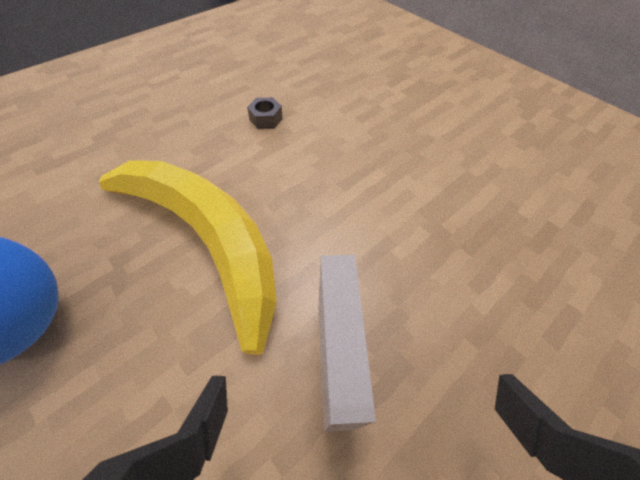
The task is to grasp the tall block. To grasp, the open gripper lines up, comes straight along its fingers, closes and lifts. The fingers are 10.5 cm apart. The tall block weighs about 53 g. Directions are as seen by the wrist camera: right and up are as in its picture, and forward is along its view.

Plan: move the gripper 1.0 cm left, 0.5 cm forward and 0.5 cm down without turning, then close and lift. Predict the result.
It's held firmly, and lifts cleanly.

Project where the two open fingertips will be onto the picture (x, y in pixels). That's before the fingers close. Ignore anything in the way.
(204, 399) and (464, 397)

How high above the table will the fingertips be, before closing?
4.0 cm

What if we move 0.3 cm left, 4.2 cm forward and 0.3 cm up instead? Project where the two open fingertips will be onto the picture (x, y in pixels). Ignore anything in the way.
(245, 349) and (447, 348)

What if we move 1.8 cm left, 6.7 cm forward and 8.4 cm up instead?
(228, 197) and (404, 199)

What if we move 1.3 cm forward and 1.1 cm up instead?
(236, 352) and (479, 351)

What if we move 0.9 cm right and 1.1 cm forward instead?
(255, 381) and (502, 379)
